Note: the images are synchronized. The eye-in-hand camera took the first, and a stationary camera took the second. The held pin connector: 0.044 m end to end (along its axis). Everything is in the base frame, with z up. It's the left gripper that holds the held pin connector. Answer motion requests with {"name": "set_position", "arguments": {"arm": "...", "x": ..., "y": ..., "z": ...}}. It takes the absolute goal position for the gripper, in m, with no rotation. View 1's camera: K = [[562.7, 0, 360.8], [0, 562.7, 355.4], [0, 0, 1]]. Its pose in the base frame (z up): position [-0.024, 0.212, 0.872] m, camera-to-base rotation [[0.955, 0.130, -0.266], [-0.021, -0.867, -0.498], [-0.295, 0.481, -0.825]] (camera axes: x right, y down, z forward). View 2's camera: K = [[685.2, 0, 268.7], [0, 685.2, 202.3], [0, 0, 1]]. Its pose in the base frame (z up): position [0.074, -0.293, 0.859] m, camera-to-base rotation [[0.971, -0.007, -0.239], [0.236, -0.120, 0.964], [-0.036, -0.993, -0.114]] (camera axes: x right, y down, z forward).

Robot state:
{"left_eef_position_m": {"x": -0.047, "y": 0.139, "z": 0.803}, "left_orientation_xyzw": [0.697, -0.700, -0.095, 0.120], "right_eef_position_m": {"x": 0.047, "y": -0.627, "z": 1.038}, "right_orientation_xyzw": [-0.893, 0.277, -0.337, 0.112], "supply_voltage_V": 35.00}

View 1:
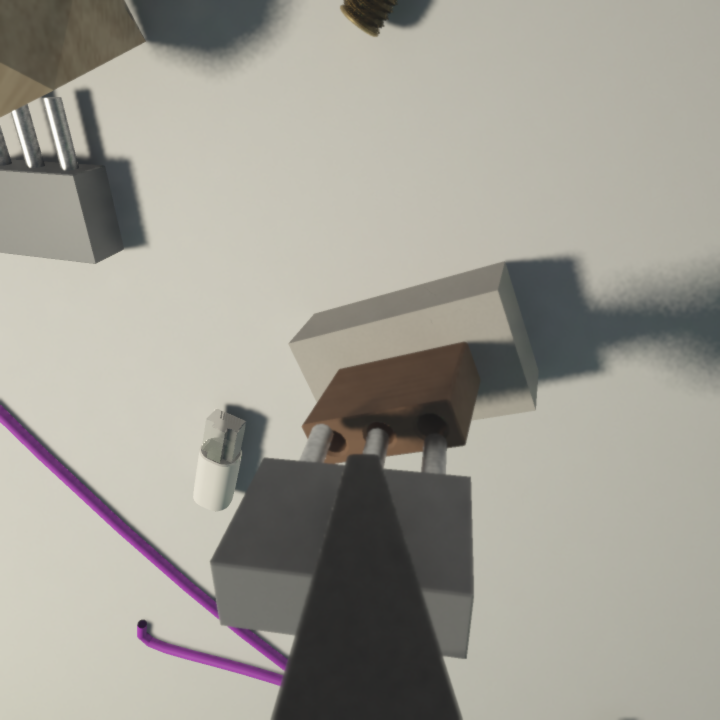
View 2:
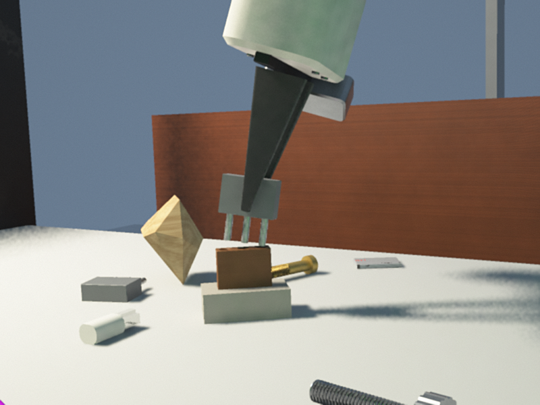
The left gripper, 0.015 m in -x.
{"name": "set_position", "arguments": {"arm": "left", "x": -0.062, "y": 0.139, "z": 0.803}}
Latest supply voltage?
35.00 V
